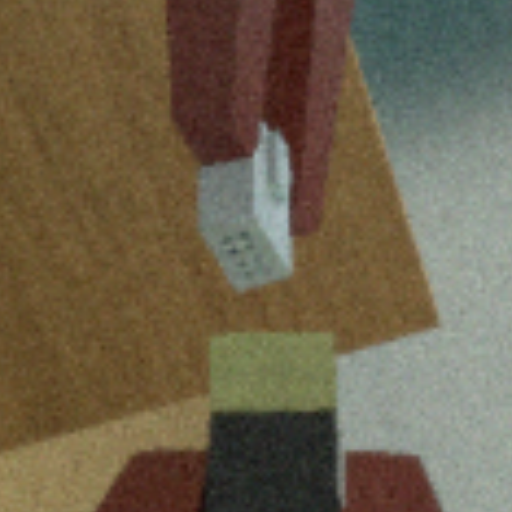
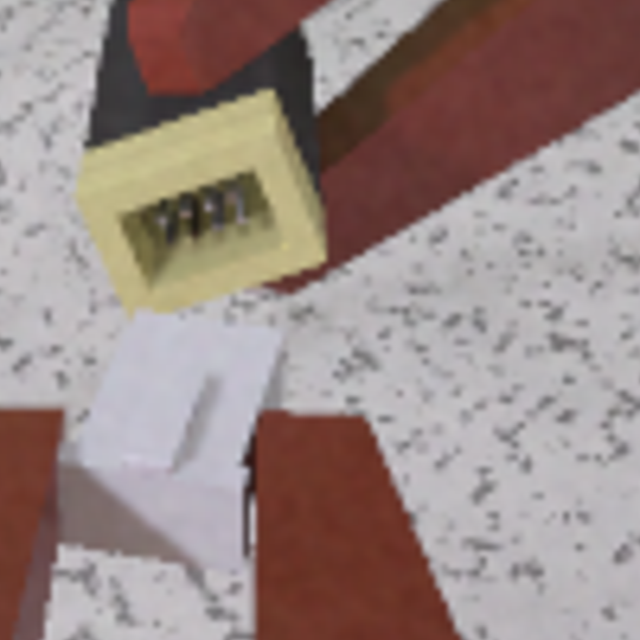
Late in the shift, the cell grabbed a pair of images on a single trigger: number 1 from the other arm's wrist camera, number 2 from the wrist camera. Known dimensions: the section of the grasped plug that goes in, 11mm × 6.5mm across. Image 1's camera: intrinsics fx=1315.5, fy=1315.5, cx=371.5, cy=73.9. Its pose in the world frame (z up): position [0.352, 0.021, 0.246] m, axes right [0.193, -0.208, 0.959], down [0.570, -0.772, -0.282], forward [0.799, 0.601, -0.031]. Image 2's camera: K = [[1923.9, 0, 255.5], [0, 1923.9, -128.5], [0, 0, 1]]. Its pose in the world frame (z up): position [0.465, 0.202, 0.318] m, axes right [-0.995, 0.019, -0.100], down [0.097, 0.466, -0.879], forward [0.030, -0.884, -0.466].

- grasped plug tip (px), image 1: (245, 255)
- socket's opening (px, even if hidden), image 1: (273, 367)
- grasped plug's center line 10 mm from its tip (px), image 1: (245, 190)
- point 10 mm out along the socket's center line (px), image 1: (273, 280)
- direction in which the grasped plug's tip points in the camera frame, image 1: [0.08, 0.64, -0.76]
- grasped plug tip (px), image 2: (210, 353)
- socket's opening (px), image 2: (201, 230)
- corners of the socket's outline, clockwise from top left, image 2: (115, 215), (255, 168), (286, 245), (148, 290)
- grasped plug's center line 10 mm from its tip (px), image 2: (175, 445)
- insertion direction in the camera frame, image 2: [0.00, -0.31, 0.95]
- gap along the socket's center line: 13.1 mm
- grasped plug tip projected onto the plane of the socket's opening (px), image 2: (214, 262)
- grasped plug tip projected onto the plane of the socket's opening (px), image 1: (244, 368)
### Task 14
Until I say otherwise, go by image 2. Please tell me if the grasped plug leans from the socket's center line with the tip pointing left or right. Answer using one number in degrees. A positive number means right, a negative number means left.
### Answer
12
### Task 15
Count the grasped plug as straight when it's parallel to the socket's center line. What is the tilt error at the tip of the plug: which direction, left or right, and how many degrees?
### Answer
Right, 12°
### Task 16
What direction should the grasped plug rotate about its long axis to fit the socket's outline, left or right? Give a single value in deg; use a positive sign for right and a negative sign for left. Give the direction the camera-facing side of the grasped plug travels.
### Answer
-21
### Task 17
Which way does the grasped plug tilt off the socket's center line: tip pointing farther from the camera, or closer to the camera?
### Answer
closer
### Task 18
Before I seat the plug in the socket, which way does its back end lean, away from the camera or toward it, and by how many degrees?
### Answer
Away from the camera, by 6 degrees.
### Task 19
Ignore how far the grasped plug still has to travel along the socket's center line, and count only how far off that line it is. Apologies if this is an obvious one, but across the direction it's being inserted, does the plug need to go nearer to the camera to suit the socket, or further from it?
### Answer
nearer
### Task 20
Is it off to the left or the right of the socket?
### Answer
right
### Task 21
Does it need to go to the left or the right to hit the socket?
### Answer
left
